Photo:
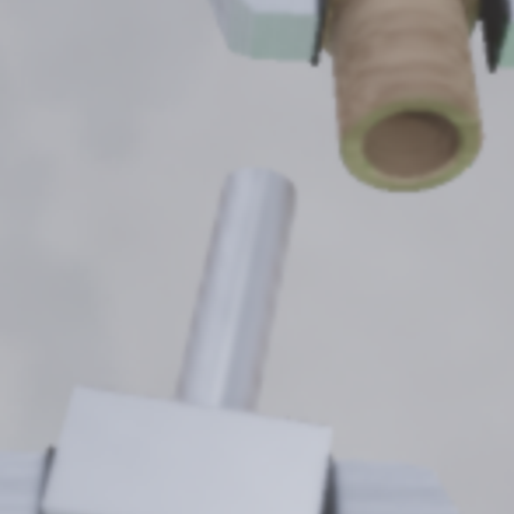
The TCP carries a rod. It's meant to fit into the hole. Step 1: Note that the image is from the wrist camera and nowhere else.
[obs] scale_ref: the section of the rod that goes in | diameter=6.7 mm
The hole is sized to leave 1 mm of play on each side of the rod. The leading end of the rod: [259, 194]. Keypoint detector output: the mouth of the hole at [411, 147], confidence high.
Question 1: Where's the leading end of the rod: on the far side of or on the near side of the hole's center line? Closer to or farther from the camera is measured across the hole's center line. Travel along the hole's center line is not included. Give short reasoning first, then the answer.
Tip at [259, 194], hole at [411, 147]
Gap along the axis ≈ 5.5 mm
Pushed straight in, it lands at [257, 147]
Its miss has a component of 14.0 px to the near side
Scale that way ≈ 7.83 px/mm
Offset = 14.0 / 7.83 = 1.8 mm
Final answer: near side
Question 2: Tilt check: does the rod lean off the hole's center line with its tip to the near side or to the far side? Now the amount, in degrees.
far side, 1°
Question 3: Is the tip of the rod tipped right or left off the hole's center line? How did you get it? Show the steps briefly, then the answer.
Tip at [259, 194]
30 mm back along its center line: [197, 488]
If it were straight, that would be at [271, 494]
The difference has a component of 73.4 px left
At about 13.22 px/mm, that's 73.4 / 13.22 = 5.6 mm
Its back end leans asin(5.6 / 30) = 11° that way, so its tip points right
Final answer: right
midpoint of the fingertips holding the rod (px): [189, 484]
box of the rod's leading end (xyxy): [221, 167, 298, 219]
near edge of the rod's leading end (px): [256, 167]
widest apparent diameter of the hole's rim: 99 px
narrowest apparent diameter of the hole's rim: 67 px
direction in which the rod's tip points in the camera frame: [0.17, -0.81, 0.56]
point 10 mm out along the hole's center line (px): [421, 234]
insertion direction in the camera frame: [-0.02, -0.83, 0.56]
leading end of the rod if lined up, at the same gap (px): [416, 194]
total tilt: 11°
